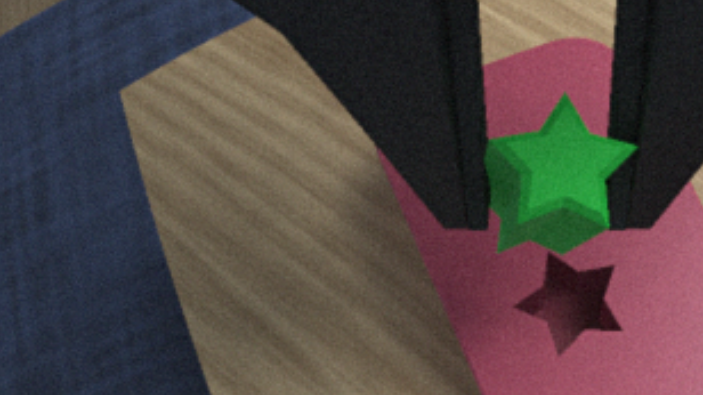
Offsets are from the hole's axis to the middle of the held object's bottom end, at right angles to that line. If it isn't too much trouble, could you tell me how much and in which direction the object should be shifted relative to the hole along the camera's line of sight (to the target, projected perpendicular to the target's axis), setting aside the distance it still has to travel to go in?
5.6 mm toward the camera
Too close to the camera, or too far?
Too far.
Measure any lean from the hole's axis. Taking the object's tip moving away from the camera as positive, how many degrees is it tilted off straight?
14.2°
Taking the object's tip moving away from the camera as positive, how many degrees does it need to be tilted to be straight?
-14.2°
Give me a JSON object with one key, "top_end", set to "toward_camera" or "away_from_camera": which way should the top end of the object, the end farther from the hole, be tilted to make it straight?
{"top_end": "away_from_camera"}
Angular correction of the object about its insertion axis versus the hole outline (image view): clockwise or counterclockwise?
counterclockwise
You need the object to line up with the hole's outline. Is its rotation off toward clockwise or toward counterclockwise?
It's off toward clockwise.
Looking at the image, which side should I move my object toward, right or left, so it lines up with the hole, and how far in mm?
Right, 5.0 mm
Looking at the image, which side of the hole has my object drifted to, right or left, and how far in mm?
Left, 5.0 mm
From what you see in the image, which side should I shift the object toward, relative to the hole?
The right
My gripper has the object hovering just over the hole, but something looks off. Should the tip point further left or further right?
Further right.
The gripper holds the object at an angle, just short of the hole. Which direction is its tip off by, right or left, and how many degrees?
Left, 7.4 degrees
